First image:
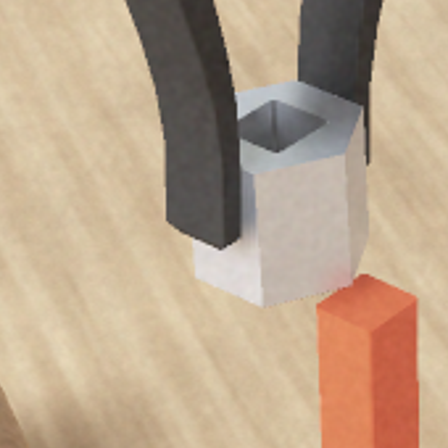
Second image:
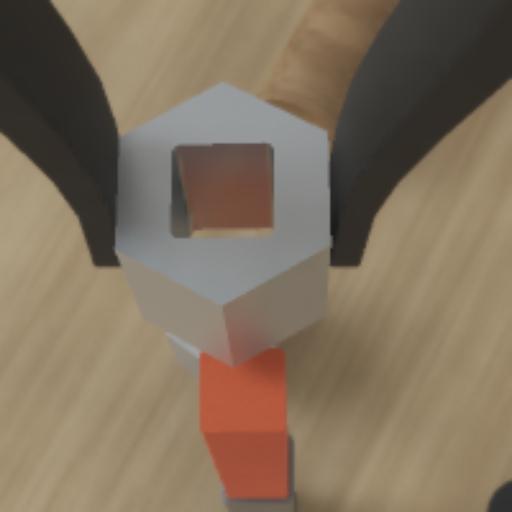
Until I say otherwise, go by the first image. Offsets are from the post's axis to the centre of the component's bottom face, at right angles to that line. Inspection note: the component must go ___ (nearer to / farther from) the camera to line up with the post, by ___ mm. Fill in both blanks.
Nearer to, 11.6 mm
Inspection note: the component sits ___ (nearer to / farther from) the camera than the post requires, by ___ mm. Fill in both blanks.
Farther from, 11.6 mm
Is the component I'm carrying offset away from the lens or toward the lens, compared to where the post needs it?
It's offset away from the lens.
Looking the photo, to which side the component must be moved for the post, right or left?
Right
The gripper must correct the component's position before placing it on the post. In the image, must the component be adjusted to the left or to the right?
To the right
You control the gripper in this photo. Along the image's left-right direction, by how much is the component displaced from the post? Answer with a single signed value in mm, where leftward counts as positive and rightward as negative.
+14.0 mm
